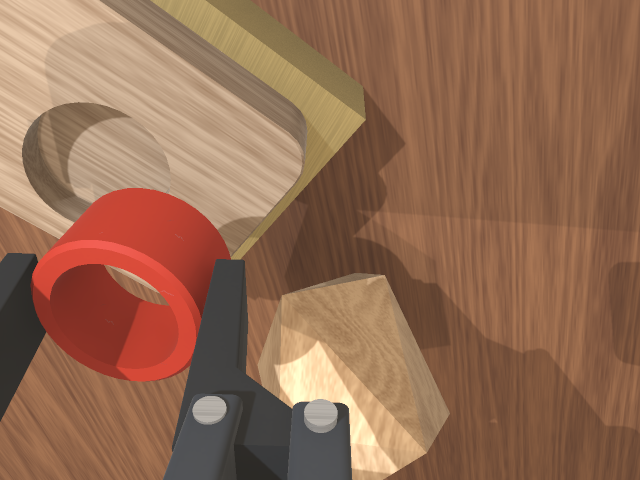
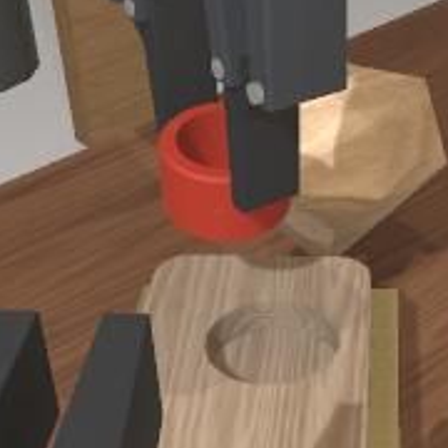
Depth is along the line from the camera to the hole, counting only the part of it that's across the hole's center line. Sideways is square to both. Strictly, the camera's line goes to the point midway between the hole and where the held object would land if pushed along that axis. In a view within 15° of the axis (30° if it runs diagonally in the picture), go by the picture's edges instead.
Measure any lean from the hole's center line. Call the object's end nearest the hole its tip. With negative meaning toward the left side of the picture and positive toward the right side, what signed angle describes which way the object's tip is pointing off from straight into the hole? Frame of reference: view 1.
+9°
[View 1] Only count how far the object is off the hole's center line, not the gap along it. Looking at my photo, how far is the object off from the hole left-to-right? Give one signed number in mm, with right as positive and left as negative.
+19 mm
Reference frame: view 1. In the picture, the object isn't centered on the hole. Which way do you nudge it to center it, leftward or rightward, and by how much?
Leftward, 19 mm
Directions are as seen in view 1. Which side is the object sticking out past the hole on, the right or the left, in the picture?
right
